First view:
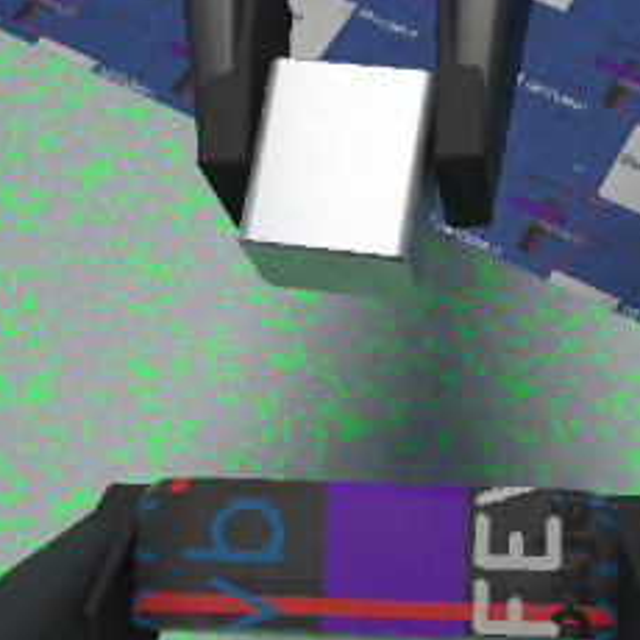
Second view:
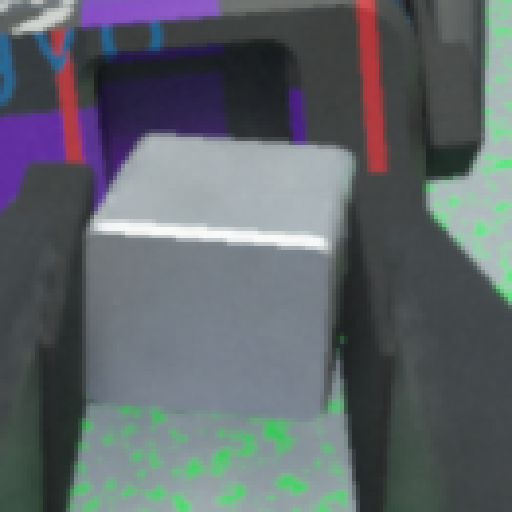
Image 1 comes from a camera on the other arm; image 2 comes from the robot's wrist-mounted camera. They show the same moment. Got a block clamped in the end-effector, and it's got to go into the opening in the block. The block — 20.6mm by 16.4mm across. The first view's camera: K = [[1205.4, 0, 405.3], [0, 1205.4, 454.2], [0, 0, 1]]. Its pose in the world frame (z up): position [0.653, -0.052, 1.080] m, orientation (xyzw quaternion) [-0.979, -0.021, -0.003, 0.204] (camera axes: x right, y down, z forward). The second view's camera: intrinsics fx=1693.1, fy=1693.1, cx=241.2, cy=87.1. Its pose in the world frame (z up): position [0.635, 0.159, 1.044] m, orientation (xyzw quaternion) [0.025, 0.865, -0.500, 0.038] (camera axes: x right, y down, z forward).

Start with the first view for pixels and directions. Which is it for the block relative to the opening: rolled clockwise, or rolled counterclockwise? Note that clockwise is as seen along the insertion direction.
Clockwise

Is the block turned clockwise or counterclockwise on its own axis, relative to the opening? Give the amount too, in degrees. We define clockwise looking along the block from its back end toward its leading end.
7 degrees clockwise

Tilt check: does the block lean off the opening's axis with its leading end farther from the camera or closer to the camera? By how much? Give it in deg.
1 degree farther

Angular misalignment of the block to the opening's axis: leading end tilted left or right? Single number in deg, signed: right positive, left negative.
-7

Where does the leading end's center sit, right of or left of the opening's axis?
Left

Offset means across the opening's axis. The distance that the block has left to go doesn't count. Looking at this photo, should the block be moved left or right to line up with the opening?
It should be moved right.

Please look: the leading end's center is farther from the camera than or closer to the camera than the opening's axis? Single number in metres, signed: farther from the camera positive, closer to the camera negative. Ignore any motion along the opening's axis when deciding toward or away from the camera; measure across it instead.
0.001

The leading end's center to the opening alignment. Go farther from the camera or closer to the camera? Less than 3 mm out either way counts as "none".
none
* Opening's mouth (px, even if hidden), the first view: (366, 498)
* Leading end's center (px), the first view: (331, 274)
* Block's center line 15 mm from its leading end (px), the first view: (350, 159)
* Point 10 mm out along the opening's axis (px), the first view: (369, 415)
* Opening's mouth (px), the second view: (195, 133)
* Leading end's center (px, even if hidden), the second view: (242, 221)
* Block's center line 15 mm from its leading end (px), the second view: (220, 284)
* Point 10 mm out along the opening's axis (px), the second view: (192, 162)
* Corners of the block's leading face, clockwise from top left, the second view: (141, 136), (350, 151), (342, 305), (139, 289)
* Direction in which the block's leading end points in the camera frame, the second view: [0.13, -0.28, 0.95]
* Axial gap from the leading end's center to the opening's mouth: 0.028 m
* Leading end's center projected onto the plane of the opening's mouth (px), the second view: (243, 132)
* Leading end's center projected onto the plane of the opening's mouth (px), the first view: (321, 497)

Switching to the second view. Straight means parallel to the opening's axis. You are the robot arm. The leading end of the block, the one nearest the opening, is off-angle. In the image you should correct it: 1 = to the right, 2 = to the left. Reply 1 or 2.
2
